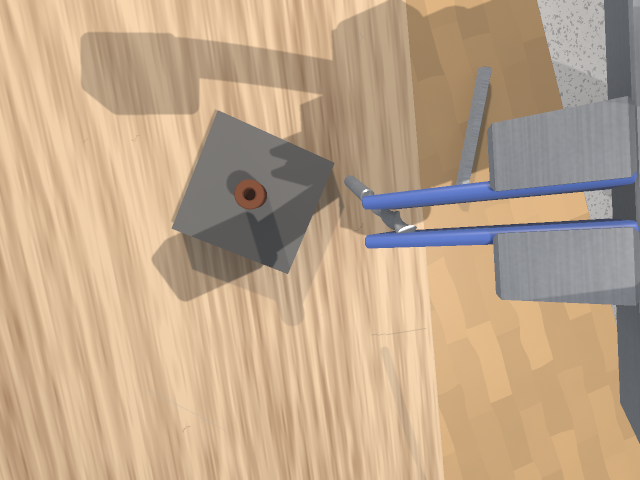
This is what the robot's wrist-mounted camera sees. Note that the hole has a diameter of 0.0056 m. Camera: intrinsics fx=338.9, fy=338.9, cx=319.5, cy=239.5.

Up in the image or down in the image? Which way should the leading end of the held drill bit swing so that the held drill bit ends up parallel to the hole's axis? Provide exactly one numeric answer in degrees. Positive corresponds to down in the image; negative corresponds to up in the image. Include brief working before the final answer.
Leading end at (349, 181)
50 mm back along its center line: (385, 212)
If it were straight, that would be at (384, 171)
The difference has a component of 41.2 px down in the image
At about 3.57 px/mm, that's 41.2 / 3.57 = 11.5 mm
Its back end leans asin(11.5 / 50) = 13° that way, so its leading end points up in the image
So: 13

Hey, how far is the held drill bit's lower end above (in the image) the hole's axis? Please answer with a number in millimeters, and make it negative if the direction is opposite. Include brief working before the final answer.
Leading end at (349, 181), hole at (249, 194)
Gap along the axis ≈ 15.2 mm
Pushed straight in, it lands at (343, 182)
Its miss has a component of 11.8 px up in the image
Scale that way ≈ 2.18 px/mm
Offset = 11.8 / 2.18 = 5.4 mm
So: 5.4

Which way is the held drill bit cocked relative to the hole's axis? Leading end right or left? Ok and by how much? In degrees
1 degree left
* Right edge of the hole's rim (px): (255, 194)
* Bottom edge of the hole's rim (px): (249, 200)
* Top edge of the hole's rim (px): (249, 188)
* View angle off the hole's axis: 6 degrees
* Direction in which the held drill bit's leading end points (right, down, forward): [-0.13, -0.34, 0.93]
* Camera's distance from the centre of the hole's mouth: 16.0 cm
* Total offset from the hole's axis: 44.0 mm
